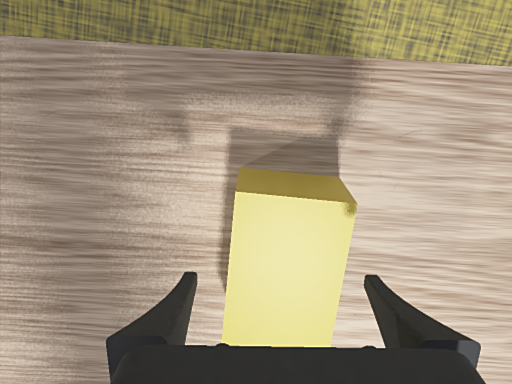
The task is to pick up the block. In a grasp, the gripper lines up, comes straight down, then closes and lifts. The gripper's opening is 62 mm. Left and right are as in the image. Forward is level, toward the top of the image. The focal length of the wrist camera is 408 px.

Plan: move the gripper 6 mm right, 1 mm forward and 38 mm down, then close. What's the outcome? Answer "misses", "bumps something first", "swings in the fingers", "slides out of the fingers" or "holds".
holds

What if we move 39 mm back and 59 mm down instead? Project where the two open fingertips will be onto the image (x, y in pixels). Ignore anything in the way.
[215, 286] and [331, 288]

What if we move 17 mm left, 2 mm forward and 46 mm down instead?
[174, 224] and [304, 226]

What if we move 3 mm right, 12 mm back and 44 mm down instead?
[217, 253] and [346, 255]

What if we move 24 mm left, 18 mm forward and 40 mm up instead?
[81, 295] and [314, 298]

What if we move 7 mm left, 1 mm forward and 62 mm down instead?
[200, 214] and [320, 216]

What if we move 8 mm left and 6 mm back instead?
[178, 293] and [342, 295]
